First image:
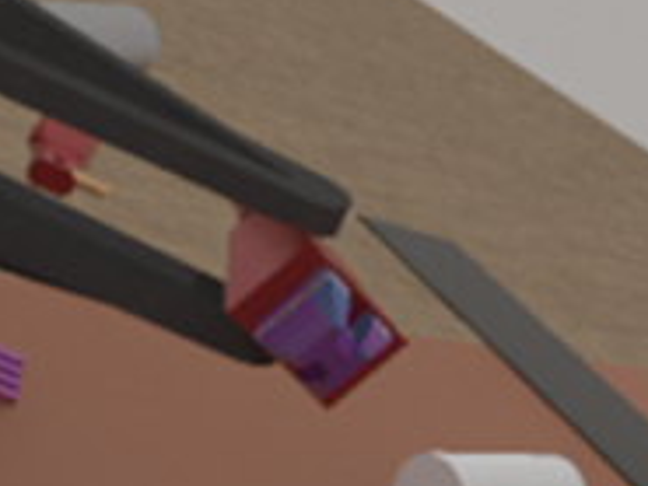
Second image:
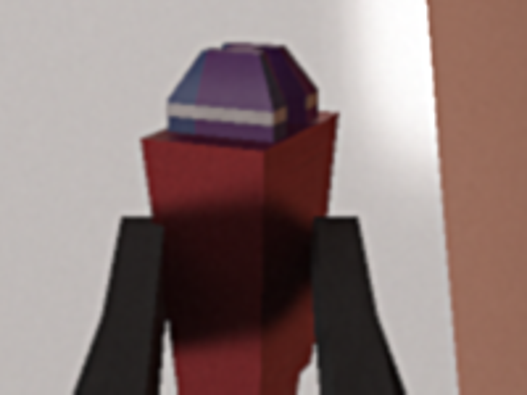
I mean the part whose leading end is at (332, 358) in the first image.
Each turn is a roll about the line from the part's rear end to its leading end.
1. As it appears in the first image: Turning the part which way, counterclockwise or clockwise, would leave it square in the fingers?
Counterclockwise

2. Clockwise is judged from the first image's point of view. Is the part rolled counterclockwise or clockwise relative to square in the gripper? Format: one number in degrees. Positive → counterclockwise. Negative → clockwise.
-26

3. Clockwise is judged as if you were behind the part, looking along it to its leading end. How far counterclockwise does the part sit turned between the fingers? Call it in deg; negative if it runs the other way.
26
